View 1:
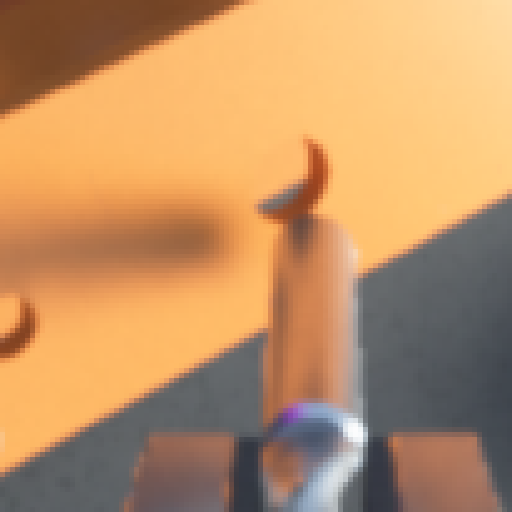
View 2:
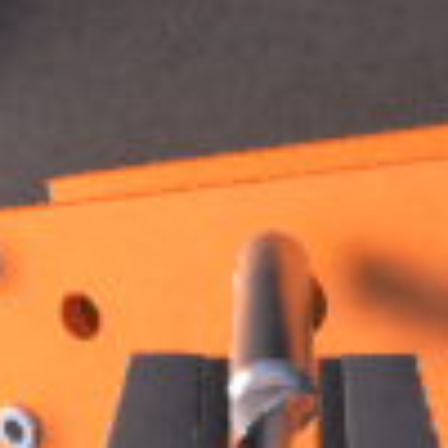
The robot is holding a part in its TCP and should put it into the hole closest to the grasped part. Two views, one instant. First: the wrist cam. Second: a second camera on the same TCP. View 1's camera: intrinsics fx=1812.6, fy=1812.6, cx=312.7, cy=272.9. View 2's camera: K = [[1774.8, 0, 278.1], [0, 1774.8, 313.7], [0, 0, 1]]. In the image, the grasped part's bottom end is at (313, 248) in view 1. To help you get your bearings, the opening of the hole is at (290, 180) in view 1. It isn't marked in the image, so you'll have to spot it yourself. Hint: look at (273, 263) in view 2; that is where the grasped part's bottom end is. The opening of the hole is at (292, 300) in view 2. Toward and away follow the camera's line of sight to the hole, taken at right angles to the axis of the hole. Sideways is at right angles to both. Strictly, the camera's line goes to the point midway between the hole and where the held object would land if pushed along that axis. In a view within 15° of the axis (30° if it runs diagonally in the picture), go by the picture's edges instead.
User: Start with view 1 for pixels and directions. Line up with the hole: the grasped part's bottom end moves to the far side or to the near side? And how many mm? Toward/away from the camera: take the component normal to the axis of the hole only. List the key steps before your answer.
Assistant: View 1: leading end at (313, 248), hole at (290, 180)
View 2: leading end at (273, 263), hole at (292, 300)
Let g be the gap along the axis, d the offset away from view 1's camera, and s the offset downward in view 1
s ≈ 4.6 mm
In view 1 it looks 5.6 mm out along the axis: 0.61 g + 0.79 d - 0.02 s = 5.6
In view 2 it looks -4.8 mm across the axis (down is positive): -0.96 d - 0.28 s = -4.8
Solving: g = 4.6 mm, d = 3.7 mm
Answer: Near side, 3.7 mm
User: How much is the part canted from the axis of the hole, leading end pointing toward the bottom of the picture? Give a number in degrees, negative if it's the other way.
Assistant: -19
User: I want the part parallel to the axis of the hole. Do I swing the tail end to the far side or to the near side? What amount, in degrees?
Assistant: Far side, 26°
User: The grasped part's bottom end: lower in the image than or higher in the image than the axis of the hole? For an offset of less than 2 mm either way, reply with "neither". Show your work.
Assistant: Leading end at (313, 248), hole at (290, 180)
Gap along the axis ≈ 4.4 mm
Pushed straight in, it lands at (290, 233)
Its miss has a component of 45.1 px toward the bottom of the picture
Scale that way ≈ 9.75 px/mm
Offset = 45.1 / 9.75 = 4.6 mm
Answer: Lower
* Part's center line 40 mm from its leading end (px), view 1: (313, 449)
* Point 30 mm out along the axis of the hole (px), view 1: (465, 288)
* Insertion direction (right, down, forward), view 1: [-0.53, -0.36, 0.77]
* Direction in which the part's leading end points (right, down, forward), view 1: [0.00, -0.42, 0.91]
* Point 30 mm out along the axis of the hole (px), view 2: (142, 382)
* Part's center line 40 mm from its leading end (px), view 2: (272, 402)
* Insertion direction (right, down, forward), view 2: [0.53, -0.29, 0.80]
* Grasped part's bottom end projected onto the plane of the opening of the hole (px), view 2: (293, 253)
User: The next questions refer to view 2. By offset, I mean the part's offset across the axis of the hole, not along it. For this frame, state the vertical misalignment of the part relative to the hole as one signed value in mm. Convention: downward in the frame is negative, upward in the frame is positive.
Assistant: +4.9 mm
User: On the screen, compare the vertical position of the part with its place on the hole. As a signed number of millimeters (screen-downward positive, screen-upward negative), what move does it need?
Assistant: +4.9 mm
